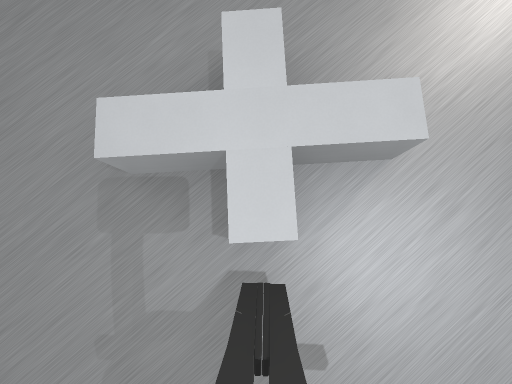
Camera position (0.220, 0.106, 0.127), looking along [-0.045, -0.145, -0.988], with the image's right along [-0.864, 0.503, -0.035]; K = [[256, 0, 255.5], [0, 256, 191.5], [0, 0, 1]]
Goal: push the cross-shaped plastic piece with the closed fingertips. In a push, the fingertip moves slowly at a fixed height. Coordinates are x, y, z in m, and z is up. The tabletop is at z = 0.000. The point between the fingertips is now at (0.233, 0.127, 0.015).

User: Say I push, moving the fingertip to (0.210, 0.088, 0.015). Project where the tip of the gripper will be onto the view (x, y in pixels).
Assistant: (262, 183)

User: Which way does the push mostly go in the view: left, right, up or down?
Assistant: up

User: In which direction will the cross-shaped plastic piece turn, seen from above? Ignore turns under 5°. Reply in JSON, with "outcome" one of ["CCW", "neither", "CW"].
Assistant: {"outcome": "neither"}

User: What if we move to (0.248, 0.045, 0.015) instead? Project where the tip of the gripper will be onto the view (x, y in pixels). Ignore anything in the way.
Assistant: (143, 145)

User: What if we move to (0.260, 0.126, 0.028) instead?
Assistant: (196, 334)

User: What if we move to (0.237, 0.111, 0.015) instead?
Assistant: (237, 261)

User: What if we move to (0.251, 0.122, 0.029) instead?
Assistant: (214, 312)
